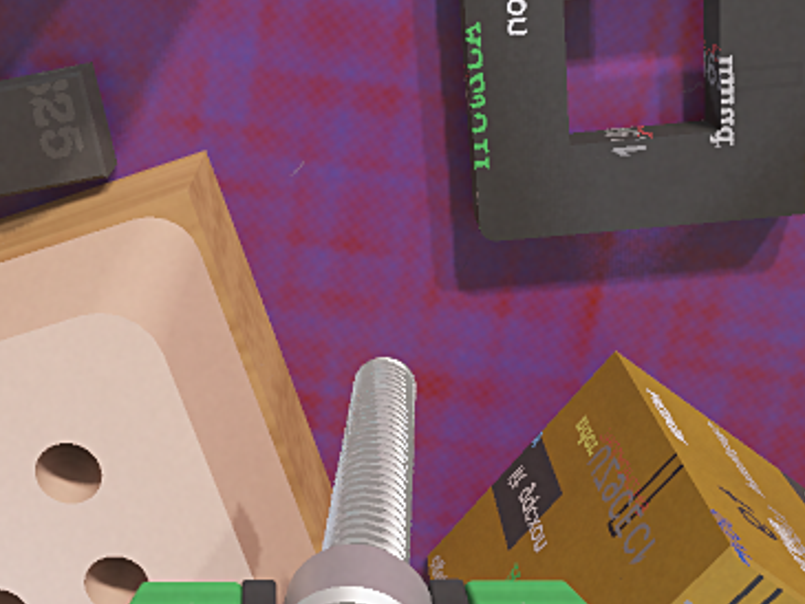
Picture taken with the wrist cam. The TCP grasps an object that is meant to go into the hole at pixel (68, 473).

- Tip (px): (384, 385)
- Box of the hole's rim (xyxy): [35, 443, 102, 503]
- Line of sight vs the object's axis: 21 degrees
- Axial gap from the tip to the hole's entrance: 11 mm
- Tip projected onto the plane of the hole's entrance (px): (380, 340)
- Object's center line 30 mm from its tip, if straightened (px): (405, 575)
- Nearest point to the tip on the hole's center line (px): (45, 527)
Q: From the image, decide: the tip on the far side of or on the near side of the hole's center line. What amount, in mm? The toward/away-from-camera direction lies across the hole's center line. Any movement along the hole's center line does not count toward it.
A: Near side, 23 mm
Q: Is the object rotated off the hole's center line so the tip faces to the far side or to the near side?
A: Far side
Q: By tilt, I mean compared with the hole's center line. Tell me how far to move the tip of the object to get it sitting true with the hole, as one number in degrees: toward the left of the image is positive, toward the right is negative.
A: 6°
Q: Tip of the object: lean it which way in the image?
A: Left
